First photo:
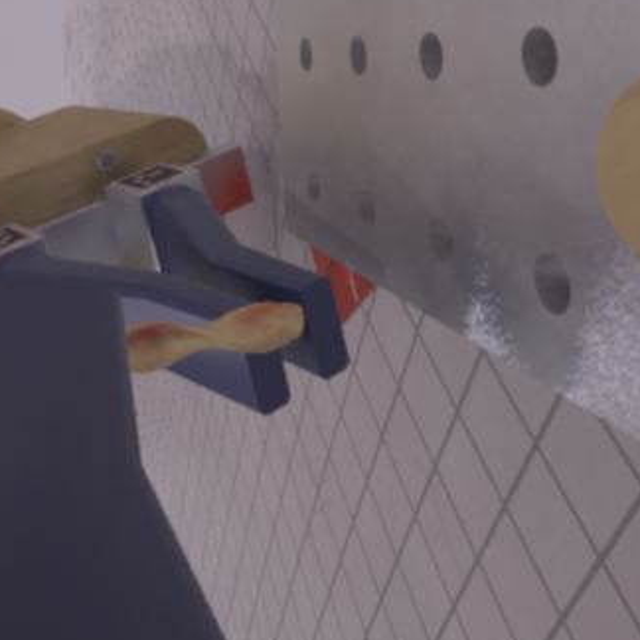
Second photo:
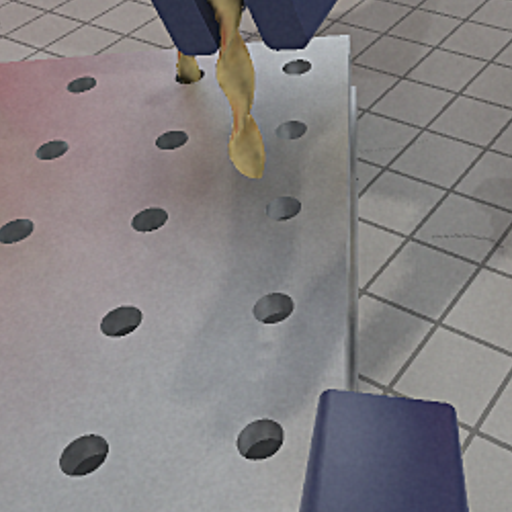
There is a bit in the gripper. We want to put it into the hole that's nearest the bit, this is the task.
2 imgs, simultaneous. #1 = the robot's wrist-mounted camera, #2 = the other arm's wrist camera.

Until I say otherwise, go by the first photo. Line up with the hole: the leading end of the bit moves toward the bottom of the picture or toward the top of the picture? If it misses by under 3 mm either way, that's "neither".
neither
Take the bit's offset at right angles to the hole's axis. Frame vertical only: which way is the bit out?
Toward the bottom
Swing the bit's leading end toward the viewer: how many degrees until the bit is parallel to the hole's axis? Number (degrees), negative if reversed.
-1.3
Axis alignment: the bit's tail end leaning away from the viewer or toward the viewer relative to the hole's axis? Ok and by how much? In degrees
Away, 1.3°
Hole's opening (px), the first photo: (551, 283)
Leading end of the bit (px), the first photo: (298, 321)
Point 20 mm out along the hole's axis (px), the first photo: (384, 299)
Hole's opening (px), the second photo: (273, 307)
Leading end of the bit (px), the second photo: (249, 170)
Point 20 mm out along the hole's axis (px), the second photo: (251, 221)
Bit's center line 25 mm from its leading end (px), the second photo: (227, 19)
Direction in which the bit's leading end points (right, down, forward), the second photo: [-0.02, 0.77, 0.64]
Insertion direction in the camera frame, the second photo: [0.05, 0.77, 0.64]
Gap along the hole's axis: 30.0 mm
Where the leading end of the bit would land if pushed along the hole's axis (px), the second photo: (282, 307)
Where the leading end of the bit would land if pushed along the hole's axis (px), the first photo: (552, 296)
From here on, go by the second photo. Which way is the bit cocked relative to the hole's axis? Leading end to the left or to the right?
Left
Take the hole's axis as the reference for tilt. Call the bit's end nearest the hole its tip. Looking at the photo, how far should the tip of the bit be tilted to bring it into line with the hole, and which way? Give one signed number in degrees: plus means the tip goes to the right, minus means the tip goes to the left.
4.2°
